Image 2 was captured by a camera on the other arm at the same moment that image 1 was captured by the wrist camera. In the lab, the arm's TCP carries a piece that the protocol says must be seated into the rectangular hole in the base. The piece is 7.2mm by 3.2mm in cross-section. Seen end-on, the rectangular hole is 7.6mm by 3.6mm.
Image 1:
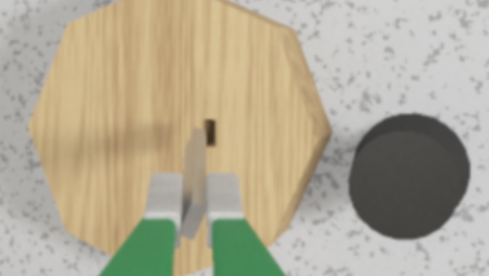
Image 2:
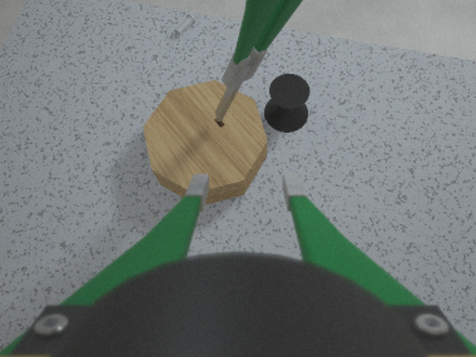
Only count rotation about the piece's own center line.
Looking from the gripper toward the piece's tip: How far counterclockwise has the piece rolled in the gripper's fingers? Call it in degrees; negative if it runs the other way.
-23
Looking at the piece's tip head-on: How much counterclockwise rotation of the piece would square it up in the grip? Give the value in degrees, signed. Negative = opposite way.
-23
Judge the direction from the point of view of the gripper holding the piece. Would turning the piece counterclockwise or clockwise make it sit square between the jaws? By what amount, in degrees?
Counterclockwise, 23°
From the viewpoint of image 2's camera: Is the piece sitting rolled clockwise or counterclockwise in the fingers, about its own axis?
Clockwise
